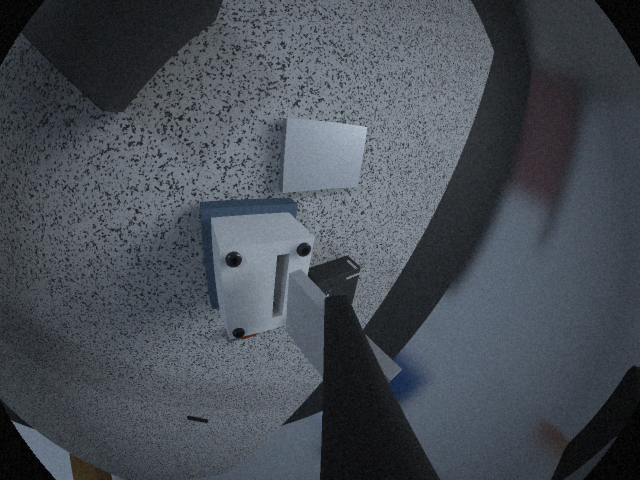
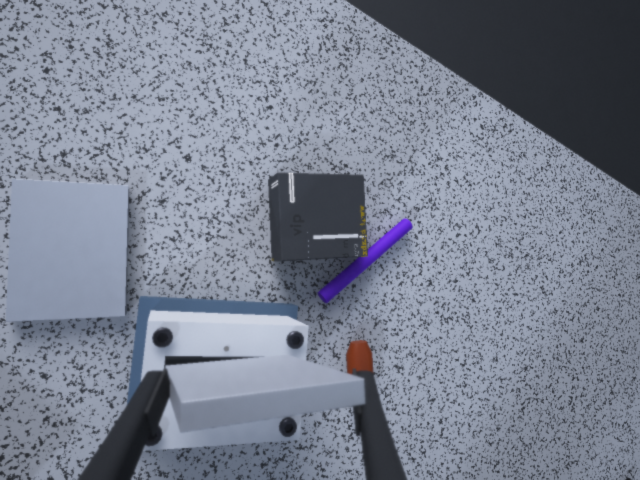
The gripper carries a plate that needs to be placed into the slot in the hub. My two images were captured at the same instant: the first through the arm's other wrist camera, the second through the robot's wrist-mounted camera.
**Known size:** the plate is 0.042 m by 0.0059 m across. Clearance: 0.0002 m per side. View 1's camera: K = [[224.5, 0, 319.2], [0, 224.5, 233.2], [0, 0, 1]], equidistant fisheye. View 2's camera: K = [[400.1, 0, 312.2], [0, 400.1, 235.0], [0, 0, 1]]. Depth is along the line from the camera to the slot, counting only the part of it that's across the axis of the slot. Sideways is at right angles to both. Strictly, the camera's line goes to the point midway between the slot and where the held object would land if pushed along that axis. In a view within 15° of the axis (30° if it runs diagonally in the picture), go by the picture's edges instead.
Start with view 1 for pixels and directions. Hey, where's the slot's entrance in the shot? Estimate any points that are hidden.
(279, 289)

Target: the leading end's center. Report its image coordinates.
(292, 303)

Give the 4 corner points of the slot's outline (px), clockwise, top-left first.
(277, 255), (289, 253), (282, 315), (272, 317)

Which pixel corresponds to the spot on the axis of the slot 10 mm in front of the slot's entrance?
(288, 302)

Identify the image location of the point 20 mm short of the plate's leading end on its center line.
(316, 333)

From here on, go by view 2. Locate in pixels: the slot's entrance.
(224, 364)

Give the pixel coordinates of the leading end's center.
(229, 368)

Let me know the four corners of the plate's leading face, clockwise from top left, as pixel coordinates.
(165, 365), (287, 354), (287, 371), (165, 384)

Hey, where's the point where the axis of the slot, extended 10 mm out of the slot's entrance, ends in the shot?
(228, 372)

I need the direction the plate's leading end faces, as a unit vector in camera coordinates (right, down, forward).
[-0.39, 0.17, 0.91]

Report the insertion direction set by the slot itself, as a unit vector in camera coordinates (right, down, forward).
[-0.35, 0.06, 0.94]

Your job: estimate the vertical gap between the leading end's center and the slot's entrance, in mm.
11.2 mm

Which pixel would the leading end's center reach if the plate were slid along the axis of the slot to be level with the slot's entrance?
(225, 360)

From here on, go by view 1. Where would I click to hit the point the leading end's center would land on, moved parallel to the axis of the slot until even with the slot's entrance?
(282, 288)

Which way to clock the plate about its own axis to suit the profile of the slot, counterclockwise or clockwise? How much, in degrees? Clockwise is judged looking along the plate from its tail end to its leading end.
clockwise, 5 degrees

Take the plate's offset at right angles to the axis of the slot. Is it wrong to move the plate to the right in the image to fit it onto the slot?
Yes

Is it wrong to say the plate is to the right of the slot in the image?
No

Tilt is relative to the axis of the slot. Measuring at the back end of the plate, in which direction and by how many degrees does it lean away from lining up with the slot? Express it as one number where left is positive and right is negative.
-5°

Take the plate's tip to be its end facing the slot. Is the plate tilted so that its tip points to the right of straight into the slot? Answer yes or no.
no

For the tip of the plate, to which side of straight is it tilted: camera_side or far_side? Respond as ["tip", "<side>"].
["tip", "camera_side"]

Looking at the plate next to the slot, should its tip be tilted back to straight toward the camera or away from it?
Its tip should be tilted back away from the camera.
